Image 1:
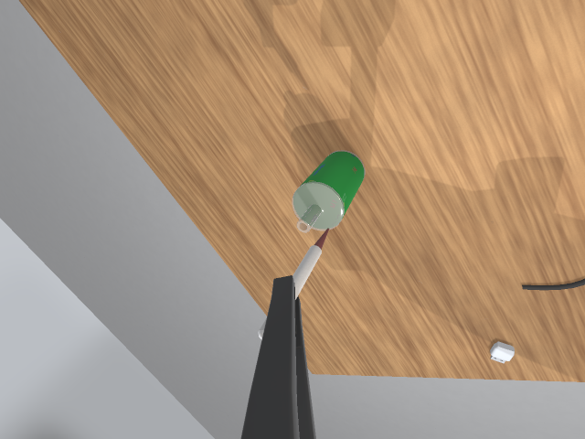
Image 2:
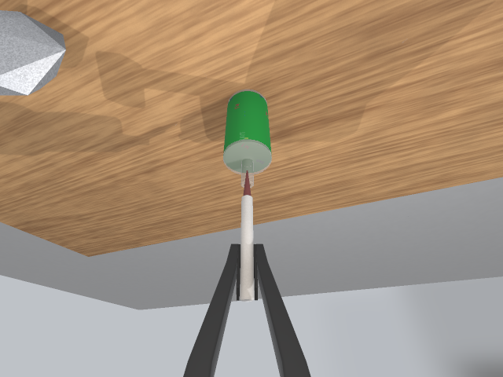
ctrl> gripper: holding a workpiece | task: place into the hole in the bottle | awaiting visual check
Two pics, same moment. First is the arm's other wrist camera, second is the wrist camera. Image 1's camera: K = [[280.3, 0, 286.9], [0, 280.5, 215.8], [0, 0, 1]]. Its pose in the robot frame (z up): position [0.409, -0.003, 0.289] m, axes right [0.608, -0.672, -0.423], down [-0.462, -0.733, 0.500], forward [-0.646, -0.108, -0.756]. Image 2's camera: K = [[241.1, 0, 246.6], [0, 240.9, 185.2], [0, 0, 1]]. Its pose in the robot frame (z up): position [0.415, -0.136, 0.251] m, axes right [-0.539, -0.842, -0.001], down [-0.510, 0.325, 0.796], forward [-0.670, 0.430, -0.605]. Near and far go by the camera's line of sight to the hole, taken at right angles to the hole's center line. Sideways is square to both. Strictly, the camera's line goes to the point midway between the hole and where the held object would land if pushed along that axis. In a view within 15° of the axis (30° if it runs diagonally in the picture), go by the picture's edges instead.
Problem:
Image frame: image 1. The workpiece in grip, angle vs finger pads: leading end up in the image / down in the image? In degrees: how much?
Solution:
0°

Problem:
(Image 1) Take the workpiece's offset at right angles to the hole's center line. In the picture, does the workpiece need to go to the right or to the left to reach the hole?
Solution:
It needs to go to the left.

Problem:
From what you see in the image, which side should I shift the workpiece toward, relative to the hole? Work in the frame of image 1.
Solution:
The left

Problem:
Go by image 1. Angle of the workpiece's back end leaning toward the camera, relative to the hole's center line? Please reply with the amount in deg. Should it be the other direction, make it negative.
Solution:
0

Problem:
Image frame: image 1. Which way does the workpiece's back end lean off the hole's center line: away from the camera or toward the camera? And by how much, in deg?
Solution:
0°

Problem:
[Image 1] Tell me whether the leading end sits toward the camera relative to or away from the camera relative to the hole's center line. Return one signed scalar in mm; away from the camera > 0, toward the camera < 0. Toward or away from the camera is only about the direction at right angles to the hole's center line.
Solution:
-14.0
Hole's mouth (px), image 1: [303, 226]
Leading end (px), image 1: [328, 228]
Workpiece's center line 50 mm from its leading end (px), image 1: [303, 271]
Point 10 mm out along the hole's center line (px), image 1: [298, 233]
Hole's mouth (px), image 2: [247, 185]
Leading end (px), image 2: [247, 170]
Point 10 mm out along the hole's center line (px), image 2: [247, 194]
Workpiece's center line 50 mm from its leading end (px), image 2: [247, 224]
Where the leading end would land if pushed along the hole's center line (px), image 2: [247, 169]
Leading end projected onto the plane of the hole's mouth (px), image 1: [329, 227]
